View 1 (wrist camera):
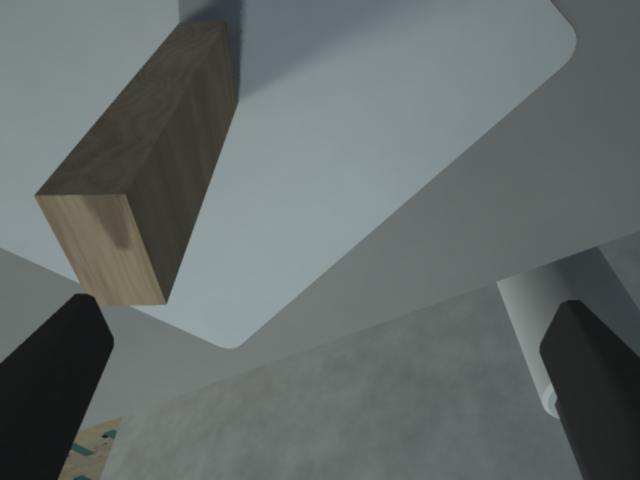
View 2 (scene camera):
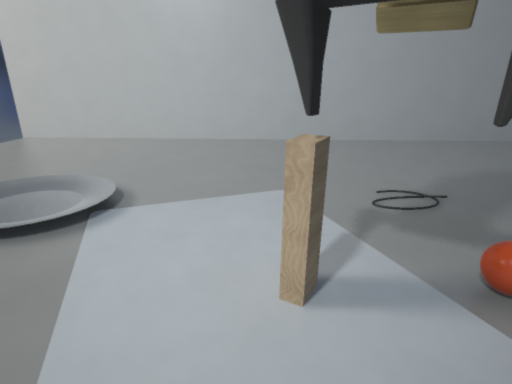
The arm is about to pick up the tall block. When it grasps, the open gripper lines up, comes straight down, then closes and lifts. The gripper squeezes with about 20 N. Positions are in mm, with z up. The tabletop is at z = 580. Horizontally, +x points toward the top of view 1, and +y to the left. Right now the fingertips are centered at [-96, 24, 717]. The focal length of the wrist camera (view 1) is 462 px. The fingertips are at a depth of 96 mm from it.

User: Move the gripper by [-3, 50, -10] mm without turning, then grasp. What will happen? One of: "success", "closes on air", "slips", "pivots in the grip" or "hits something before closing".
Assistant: closes on air

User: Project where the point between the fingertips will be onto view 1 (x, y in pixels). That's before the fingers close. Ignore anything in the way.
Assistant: [107, 294]

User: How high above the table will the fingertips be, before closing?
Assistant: 127 mm
